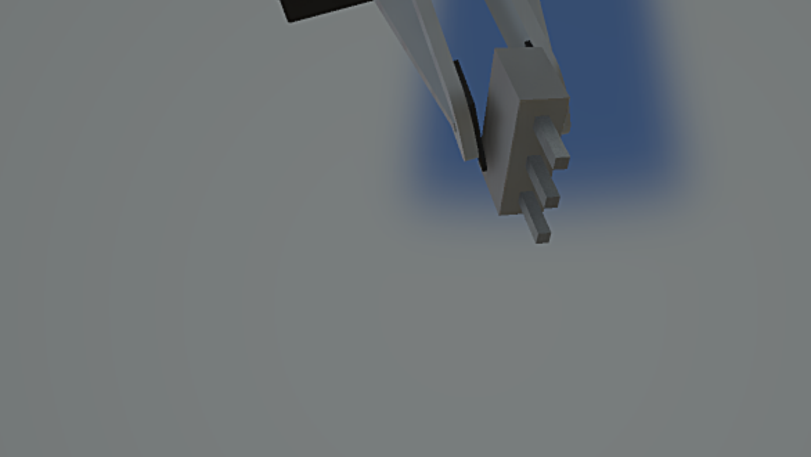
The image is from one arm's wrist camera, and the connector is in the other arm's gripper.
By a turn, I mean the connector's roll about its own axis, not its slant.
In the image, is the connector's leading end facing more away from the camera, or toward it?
Toward

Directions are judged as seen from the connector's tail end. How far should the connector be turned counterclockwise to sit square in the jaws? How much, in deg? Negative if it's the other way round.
-16
